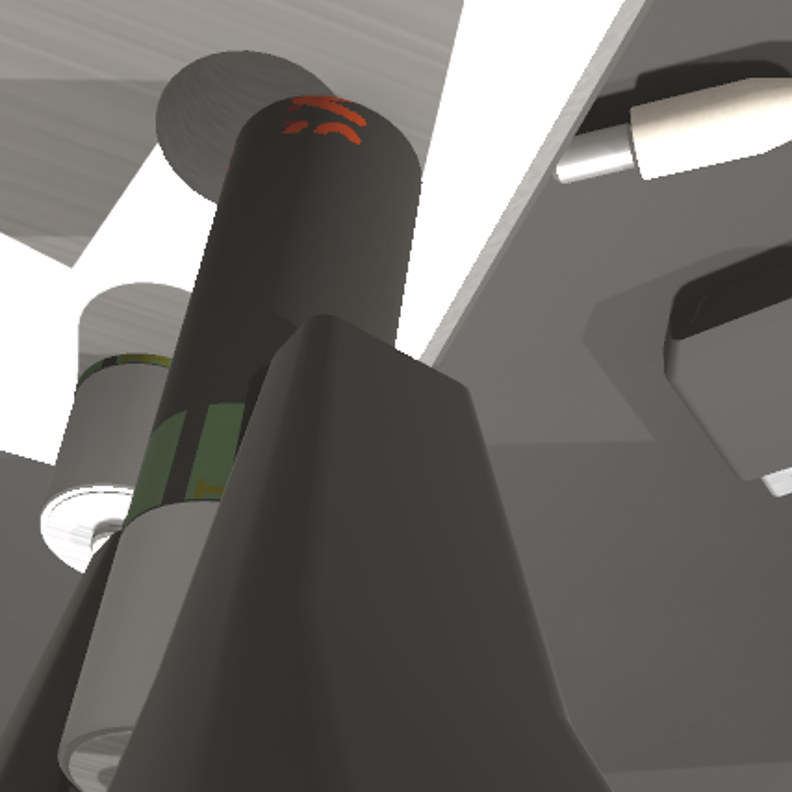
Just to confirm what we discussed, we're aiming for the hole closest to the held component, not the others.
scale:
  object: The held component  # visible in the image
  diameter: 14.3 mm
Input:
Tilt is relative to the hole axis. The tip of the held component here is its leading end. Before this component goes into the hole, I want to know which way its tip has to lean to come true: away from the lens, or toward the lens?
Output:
Away from the lens
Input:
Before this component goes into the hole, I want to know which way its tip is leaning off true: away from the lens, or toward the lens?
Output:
Toward the lens
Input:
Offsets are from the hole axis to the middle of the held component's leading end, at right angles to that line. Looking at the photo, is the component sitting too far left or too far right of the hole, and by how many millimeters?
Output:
Too far right, 5.8 mm
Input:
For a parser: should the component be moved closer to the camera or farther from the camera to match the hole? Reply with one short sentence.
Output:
It should be moved closer to the camera.
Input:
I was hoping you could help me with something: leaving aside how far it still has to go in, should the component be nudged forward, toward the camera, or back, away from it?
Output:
forward
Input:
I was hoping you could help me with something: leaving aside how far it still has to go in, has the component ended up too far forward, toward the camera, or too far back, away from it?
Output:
back
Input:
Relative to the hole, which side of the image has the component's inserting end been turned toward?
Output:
Right
